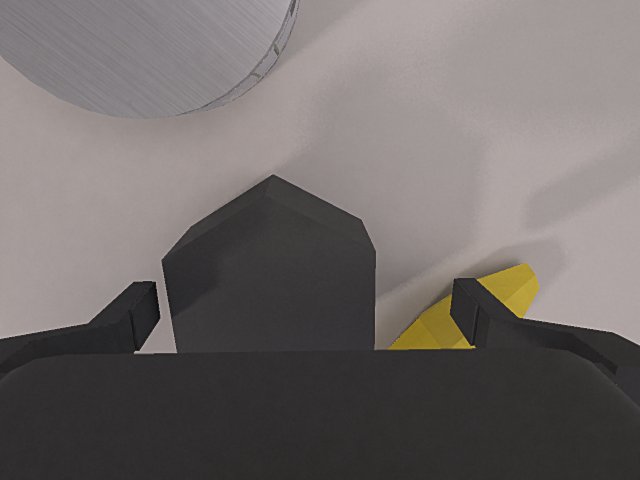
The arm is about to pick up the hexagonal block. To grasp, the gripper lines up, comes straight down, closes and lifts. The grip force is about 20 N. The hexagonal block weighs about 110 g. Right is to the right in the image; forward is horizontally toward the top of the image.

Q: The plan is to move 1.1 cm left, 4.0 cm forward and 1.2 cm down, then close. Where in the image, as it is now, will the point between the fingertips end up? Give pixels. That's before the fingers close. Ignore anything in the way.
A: [270, 169]

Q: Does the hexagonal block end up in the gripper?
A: No
